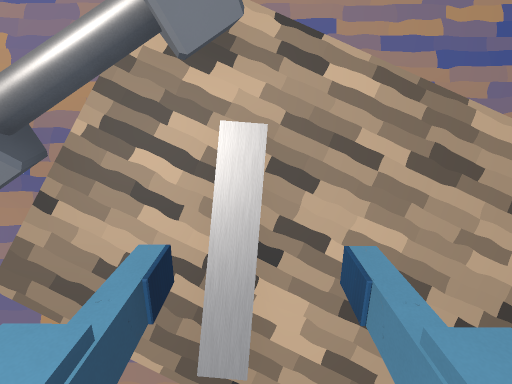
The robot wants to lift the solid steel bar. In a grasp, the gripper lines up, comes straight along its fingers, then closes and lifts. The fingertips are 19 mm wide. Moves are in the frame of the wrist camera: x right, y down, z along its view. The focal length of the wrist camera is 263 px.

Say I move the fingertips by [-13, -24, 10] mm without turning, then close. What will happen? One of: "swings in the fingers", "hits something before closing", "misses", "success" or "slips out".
misses

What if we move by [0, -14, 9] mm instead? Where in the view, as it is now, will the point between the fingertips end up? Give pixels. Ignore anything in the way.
[257, 229]

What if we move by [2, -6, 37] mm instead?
[259, 235]

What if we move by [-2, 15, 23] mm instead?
[253, 279]

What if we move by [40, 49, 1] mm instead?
[345, 371]

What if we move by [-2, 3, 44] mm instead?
[253, 249]

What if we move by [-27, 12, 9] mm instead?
[200, 283]
